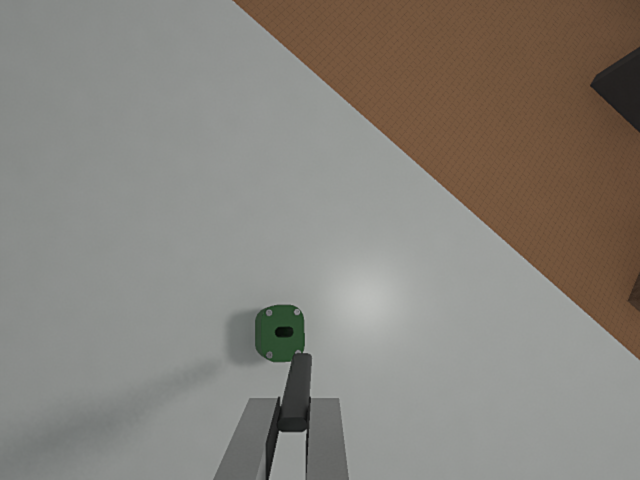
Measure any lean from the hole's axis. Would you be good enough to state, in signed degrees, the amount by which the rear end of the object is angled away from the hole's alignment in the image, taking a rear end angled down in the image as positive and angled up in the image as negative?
+13°
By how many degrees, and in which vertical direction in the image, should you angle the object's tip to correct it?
13° down
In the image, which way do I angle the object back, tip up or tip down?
Tip down
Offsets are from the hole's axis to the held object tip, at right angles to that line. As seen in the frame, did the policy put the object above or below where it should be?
Below
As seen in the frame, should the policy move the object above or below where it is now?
Above
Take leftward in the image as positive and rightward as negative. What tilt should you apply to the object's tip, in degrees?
15°
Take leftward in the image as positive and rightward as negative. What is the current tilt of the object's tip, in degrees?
-15°
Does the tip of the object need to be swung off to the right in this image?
No.
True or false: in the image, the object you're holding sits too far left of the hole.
False
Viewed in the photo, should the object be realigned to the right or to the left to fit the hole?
Left
